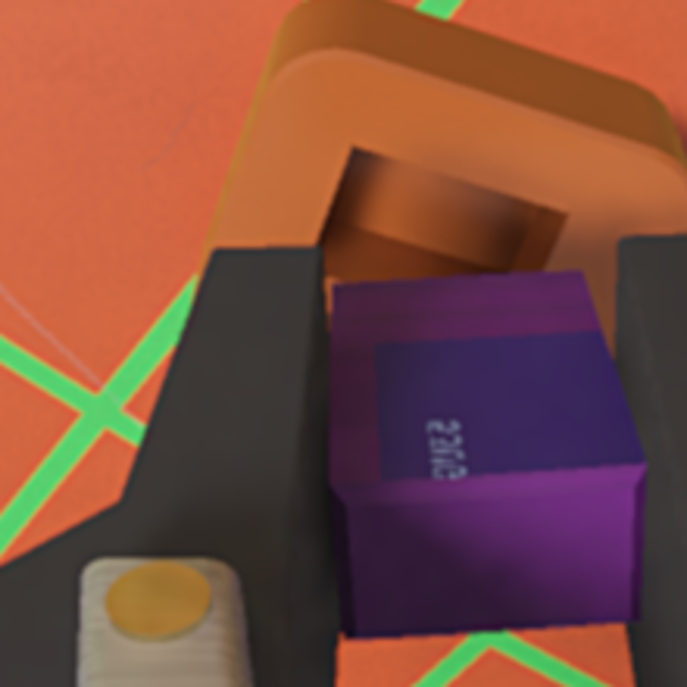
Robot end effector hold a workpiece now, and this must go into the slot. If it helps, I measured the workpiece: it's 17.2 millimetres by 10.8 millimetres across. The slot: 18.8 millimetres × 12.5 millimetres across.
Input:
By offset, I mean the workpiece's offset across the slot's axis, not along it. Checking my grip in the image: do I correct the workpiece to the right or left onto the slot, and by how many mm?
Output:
Left, 1 mm

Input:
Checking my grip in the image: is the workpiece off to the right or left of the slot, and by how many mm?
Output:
Right, 1 mm

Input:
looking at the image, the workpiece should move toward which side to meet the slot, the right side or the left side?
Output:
the left side

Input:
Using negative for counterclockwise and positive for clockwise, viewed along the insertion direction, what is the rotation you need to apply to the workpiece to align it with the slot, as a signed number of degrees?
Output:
+21°

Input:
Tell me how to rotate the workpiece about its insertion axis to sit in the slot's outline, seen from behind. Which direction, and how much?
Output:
Clockwise, 21 degrees

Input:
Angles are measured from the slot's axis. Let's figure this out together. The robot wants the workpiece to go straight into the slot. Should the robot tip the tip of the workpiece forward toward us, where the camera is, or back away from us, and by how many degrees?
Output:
Forward toward us, 7 degrees.

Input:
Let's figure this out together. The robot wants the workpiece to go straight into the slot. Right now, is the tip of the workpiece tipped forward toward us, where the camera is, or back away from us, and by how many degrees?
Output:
Back away from us, 7 degrees.

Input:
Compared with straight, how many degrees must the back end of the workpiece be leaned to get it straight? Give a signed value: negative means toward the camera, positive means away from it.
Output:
+7°

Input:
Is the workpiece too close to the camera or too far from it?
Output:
Too close

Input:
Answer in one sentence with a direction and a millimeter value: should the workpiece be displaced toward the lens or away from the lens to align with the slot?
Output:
It should be displaced 4 mm away from the lens.

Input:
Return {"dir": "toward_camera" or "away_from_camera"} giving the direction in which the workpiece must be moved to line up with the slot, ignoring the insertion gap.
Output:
{"dir": "away_from_camera"}

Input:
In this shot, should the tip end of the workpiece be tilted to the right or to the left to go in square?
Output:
It should be tilted to the right.

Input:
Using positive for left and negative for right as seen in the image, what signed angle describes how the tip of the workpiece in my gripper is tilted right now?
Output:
3°

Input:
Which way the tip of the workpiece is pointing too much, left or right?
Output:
It points too much to the left.
